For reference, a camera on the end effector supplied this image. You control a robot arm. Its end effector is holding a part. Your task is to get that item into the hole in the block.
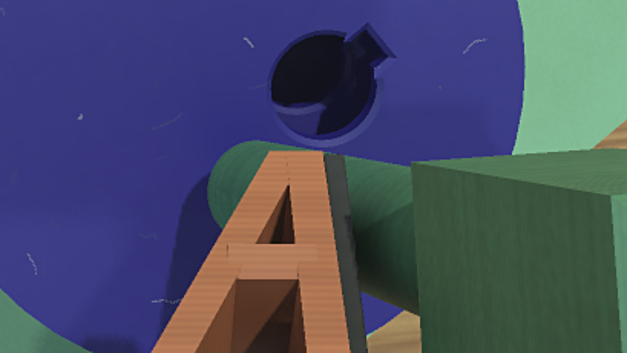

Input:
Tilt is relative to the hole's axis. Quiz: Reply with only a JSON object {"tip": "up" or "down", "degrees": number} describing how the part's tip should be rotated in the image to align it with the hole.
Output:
{"tip": "up", "degrees": 12}

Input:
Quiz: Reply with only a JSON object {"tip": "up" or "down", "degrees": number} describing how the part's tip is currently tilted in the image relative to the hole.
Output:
{"tip": "down", "degrees": 12}

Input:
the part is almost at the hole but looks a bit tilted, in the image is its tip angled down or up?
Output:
its tip is angled down.

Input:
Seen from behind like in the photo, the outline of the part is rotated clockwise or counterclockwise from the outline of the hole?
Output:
clockwise

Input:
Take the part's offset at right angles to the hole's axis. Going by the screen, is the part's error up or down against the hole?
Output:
The error is down on the screen.

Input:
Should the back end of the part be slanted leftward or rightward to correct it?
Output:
It should be slanted leftward.

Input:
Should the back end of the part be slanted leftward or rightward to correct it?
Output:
It should be slanted leftward.

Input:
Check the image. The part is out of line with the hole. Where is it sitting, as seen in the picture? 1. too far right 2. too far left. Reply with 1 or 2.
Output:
2

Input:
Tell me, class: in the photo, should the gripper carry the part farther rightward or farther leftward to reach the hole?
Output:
It should carry it farther rightward.
